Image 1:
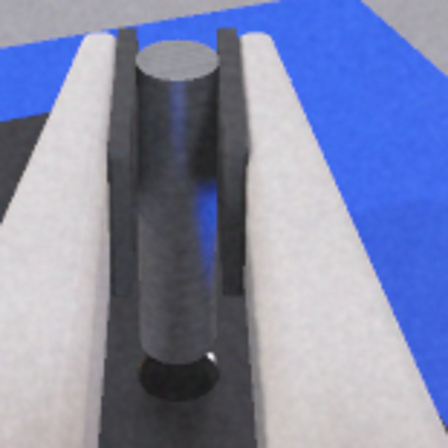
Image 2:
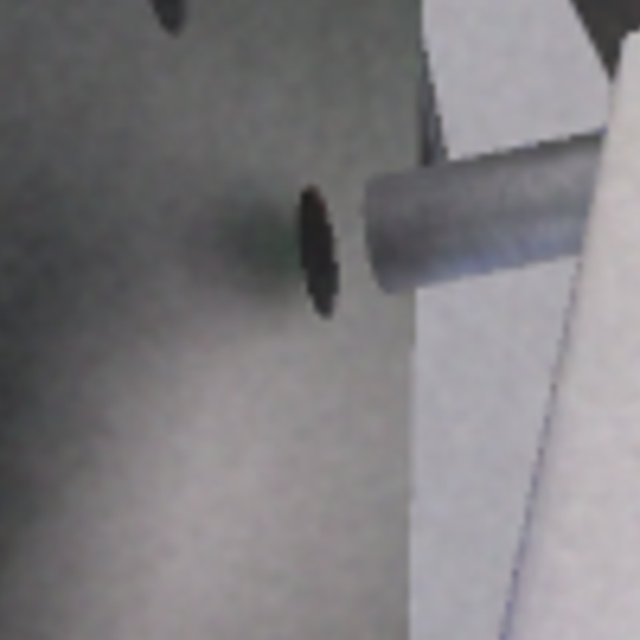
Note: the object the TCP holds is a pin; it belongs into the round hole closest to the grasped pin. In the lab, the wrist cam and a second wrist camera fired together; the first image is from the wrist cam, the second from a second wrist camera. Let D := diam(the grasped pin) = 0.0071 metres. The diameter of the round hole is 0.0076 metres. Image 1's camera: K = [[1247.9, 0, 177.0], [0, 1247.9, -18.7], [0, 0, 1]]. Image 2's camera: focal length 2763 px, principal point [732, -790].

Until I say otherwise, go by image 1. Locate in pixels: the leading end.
[177, 337]
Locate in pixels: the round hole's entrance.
[178, 371]
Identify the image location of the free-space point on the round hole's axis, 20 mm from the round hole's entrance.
[178, 201]
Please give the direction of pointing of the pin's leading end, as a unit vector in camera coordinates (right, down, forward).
[0.00, 0.90, 0.43]
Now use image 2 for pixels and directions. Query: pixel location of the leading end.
[379, 235]
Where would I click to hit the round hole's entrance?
[318, 251]
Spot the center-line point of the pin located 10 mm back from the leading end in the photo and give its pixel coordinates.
[532, 204]
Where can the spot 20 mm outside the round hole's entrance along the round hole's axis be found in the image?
[625, 187]
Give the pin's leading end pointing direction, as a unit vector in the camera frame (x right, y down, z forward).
[-0.97, 0.22, 0.07]
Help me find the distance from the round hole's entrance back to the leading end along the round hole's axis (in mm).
4.0 mm
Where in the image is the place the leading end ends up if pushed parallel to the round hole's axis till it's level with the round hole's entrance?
[318, 248]
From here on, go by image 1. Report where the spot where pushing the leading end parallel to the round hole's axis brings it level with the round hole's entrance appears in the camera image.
[177, 370]
